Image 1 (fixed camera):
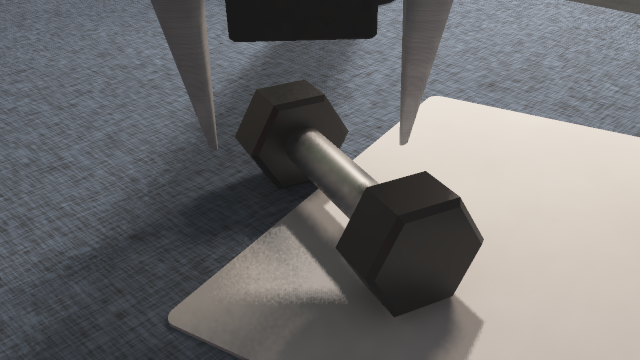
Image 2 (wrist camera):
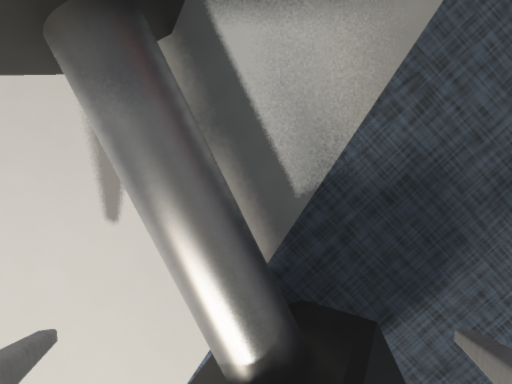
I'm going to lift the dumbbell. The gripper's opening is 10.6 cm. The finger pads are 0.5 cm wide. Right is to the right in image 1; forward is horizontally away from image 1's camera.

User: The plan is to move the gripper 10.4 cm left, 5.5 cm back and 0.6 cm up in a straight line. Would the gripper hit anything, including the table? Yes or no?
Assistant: Yes
